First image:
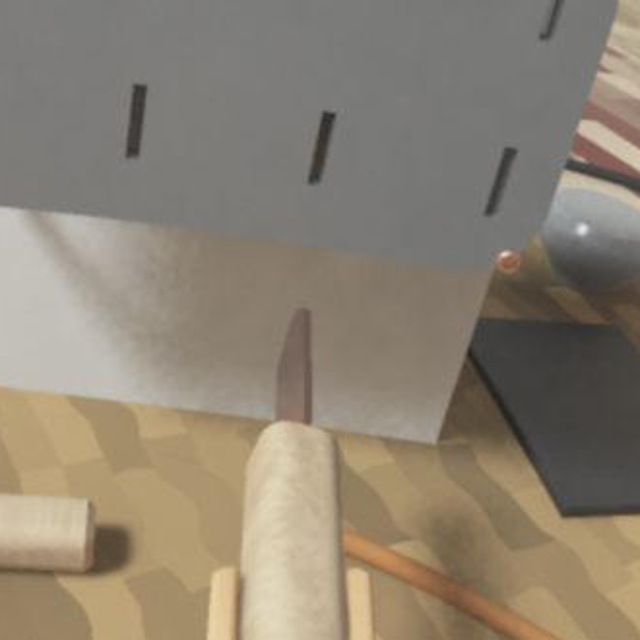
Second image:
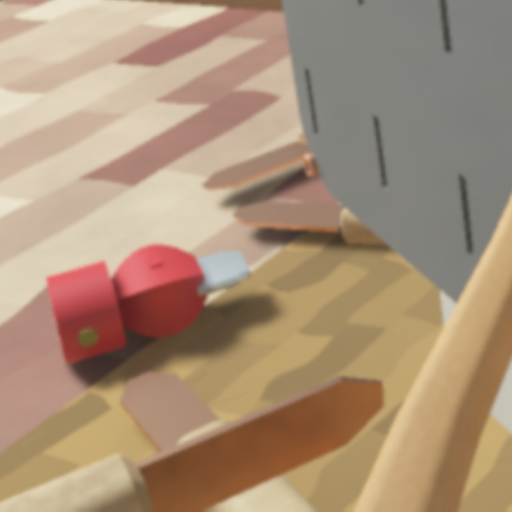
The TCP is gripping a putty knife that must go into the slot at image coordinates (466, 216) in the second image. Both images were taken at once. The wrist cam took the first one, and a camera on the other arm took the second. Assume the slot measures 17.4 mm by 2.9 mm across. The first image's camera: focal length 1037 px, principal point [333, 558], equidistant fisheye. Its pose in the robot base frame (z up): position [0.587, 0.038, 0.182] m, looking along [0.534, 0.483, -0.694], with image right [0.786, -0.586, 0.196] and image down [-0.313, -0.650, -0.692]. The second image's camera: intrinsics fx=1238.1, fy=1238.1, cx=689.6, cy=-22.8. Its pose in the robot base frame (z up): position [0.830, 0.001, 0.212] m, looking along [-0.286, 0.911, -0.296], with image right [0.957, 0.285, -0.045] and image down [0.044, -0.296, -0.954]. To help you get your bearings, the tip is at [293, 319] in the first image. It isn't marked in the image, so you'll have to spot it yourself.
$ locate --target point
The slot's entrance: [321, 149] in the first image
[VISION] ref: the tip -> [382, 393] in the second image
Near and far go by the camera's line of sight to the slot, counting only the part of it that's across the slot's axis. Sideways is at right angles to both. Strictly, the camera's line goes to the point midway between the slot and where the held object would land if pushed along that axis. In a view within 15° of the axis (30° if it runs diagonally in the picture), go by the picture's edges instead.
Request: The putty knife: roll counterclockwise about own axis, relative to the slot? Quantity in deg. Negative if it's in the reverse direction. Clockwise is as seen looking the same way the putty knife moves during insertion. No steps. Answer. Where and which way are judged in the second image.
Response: -10
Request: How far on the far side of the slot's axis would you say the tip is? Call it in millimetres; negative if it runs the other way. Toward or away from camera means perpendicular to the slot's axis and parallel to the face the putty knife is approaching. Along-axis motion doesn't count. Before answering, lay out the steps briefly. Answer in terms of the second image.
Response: The second image: tip at [382, 393], slot at [466, 216]
The first image: tip at [293, 319], slot at [321, 149]
Let g be the gap along the axis, d the offset away from the second image's camera, and s the offset downward in the second image
s ≈ 25.2 mm
In the second image it looks 25.3 mm out along the axis: 0.92 g + 0.38 d - 0.02 s = 25.3
In the first image it looks -7.2 mm across the axis (right is positive): -0.94 d + 0.34 s = -7.2
Solving: g = 21.1 mm, d = 16.8 mm
Answer: 16.8
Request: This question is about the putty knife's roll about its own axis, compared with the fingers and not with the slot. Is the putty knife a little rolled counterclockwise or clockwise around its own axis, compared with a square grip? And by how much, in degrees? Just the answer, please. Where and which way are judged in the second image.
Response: Clockwise, 19°
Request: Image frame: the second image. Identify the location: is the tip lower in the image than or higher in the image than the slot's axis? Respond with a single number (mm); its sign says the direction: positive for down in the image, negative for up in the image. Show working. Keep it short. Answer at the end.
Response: Tip at [382, 393], slot at [466, 216]
Gap along the axis ≈ 21.1 mm
Pushed straight in, it lands at [480, 350]
Its miss has a component of 129.2 px down in the image
Scale that way ≈ 5.12 px/mm
Offset = 129.2 / 5.12 = 25.2 mm
Answer: 25.2
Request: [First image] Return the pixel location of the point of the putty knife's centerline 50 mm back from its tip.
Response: [292, 476]
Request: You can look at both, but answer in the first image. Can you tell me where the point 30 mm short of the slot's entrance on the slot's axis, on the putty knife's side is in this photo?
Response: [324, 211]
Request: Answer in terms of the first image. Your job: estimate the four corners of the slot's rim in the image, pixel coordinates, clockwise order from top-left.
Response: [322, 110], [336, 113], [320, 186], [307, 184]
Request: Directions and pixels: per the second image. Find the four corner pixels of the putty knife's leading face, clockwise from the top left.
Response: [381, 380], [383, 382], [384, 406], [382, 403]
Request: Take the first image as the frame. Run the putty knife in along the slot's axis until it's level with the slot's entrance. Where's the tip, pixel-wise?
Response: [294, 270]
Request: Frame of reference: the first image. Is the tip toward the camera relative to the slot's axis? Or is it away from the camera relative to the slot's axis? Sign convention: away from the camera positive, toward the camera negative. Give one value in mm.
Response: 29.6
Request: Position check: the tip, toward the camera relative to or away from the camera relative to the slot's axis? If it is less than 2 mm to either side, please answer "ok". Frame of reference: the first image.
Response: Away
